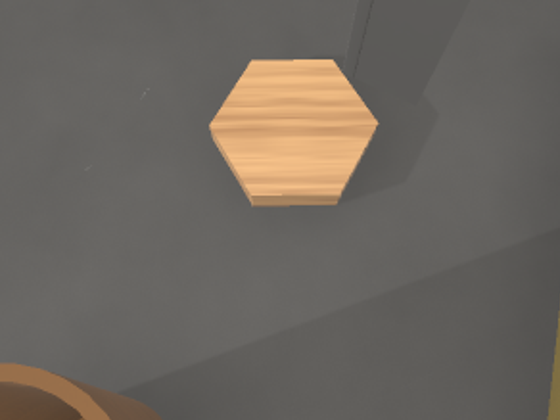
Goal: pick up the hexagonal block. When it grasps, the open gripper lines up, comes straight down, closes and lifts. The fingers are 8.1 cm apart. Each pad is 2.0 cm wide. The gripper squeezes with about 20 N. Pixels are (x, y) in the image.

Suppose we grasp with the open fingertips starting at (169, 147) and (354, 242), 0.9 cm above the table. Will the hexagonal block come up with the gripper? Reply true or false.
false
